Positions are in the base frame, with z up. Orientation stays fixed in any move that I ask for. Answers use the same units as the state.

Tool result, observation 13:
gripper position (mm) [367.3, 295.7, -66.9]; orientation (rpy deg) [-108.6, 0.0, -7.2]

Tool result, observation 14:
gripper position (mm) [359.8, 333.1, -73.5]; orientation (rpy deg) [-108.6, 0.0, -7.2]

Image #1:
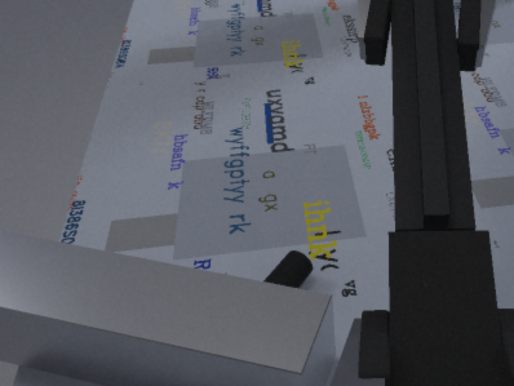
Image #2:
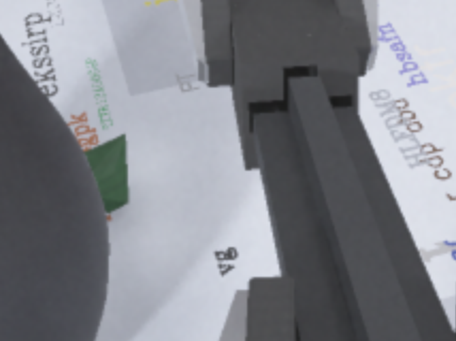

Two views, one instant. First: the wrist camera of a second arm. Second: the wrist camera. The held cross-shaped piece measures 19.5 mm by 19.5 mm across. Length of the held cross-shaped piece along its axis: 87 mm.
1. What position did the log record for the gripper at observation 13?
[367.3, 295.7, -66.9]

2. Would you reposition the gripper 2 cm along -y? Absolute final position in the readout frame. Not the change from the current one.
[359.8, 313.1, -73.5]
